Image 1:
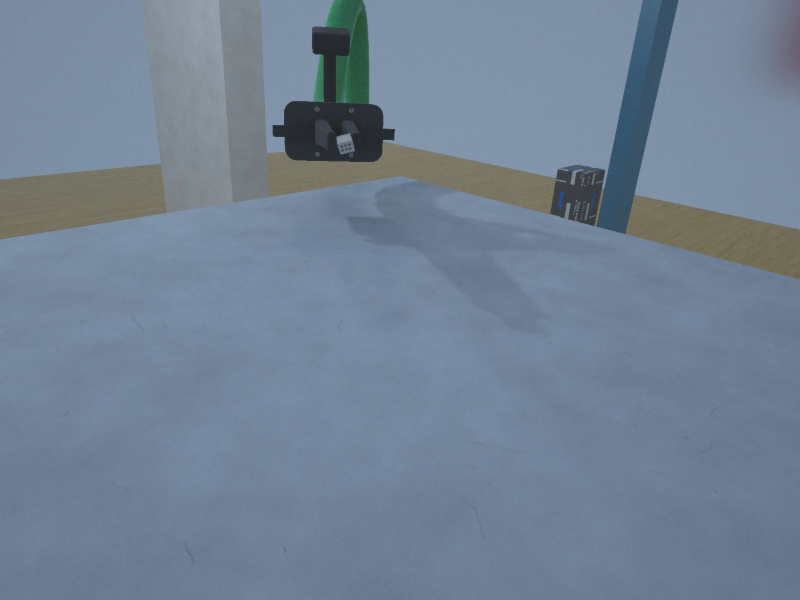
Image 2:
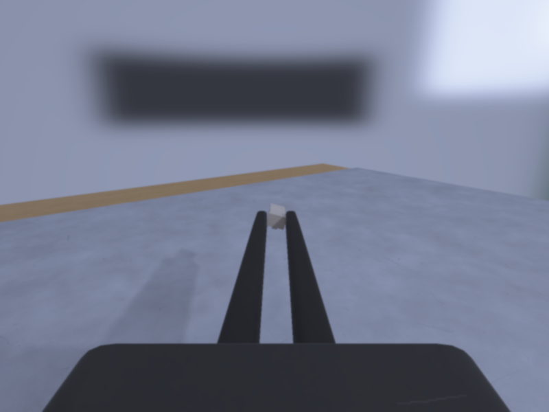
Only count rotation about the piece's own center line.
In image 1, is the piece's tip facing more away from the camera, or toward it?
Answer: Toward
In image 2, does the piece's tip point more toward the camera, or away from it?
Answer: Away
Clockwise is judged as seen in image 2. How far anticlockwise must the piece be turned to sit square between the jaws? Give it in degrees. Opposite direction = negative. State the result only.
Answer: 15
